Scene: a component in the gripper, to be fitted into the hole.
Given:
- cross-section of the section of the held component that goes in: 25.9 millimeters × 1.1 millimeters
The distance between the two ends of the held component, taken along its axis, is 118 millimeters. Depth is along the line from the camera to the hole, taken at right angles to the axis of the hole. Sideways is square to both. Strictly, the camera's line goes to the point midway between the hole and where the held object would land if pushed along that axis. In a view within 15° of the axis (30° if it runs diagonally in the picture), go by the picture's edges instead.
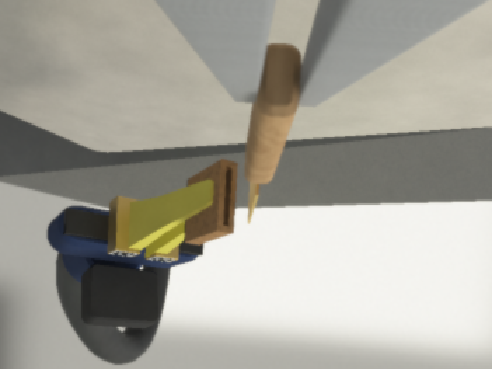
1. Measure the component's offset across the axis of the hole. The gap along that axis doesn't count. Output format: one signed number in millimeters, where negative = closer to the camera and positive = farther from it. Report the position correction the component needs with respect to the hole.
-10
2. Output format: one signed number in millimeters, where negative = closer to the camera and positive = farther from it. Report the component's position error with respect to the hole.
10
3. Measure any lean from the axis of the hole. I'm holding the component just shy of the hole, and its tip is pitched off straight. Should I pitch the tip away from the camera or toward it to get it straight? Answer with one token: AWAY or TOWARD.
TOWARD
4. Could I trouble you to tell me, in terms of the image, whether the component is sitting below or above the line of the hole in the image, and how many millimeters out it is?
Below, 6 mm
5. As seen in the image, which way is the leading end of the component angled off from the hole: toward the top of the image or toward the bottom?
bottom
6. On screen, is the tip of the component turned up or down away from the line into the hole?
down
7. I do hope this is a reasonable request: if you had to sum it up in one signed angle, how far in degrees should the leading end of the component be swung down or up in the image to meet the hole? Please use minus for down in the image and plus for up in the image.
+13°
